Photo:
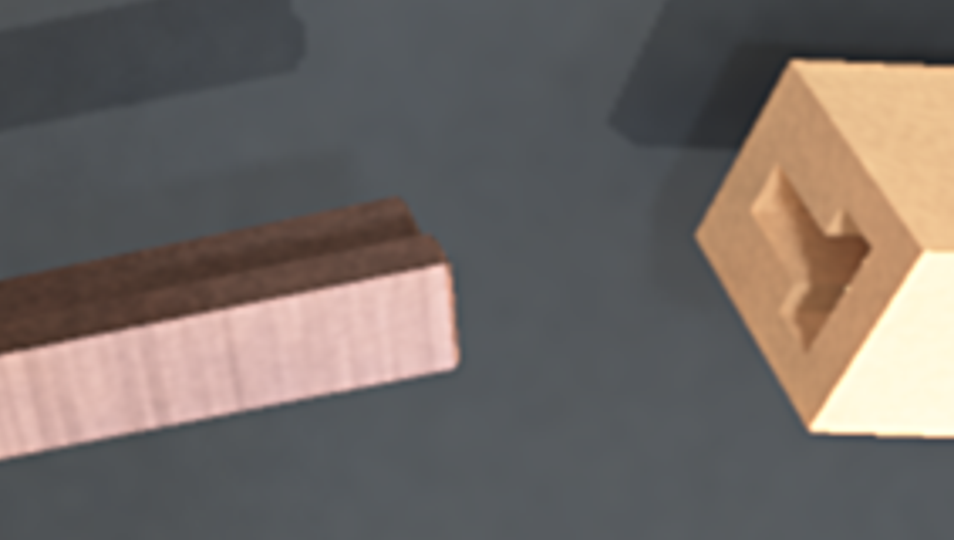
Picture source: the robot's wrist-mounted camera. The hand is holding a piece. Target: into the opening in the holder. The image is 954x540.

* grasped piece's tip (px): [430, 263]
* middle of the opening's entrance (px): [800, 243]
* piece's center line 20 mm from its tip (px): [107, 330]
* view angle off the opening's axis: 57°
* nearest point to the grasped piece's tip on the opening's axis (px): [414, 228]
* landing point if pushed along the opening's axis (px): [822, 279]

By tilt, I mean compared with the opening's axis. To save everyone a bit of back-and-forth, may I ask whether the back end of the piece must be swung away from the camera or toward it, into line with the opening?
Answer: Toward

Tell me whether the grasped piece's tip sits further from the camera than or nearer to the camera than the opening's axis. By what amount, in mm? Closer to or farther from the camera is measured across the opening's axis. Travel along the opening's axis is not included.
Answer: nearer, 2.0 mm

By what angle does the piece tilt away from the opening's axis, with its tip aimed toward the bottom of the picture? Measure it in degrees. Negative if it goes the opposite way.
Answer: -14

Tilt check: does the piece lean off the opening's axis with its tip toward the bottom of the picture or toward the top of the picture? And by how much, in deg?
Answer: up, 14°

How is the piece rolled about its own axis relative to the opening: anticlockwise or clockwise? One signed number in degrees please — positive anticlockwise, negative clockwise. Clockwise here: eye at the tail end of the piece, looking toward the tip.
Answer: +4
